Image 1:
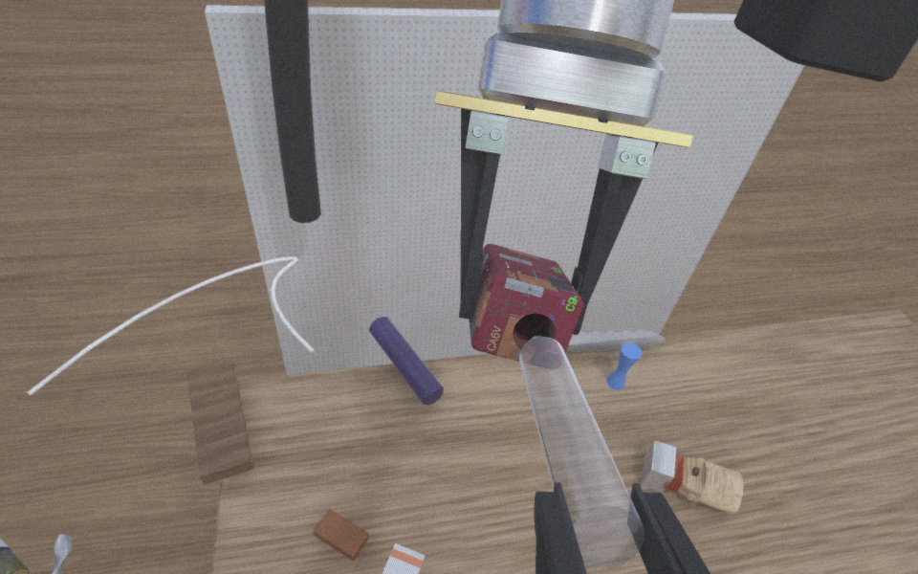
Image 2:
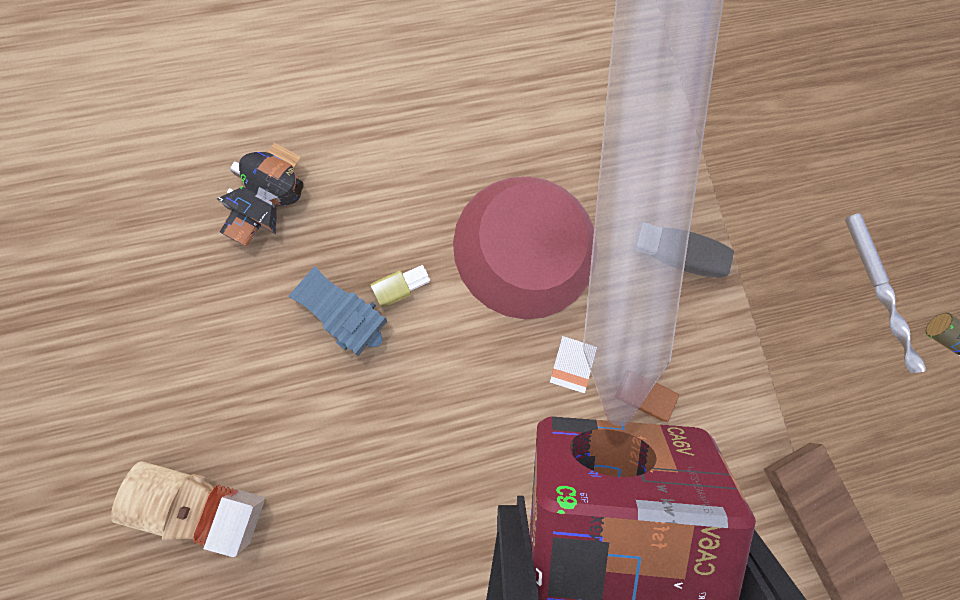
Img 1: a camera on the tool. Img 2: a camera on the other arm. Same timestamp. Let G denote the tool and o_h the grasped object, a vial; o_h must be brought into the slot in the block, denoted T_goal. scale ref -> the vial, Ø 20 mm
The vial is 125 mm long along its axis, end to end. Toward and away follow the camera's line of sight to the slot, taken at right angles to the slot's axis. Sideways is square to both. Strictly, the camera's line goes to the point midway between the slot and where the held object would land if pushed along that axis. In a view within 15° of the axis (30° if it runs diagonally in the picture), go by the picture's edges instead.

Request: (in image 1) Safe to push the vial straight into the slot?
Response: Yes. It's lined up and straight, so push it straight in.
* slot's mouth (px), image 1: [534, 333]
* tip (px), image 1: [536, 340]
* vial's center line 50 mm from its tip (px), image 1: [555, 394]
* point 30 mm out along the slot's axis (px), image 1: [544, 361]
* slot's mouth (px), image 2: [612, 451]
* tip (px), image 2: [618, 420]
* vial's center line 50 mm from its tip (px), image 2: [642, 216]
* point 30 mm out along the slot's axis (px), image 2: [626, 339]
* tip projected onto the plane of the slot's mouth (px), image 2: [614, 451]
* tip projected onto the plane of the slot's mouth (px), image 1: [533, 333]
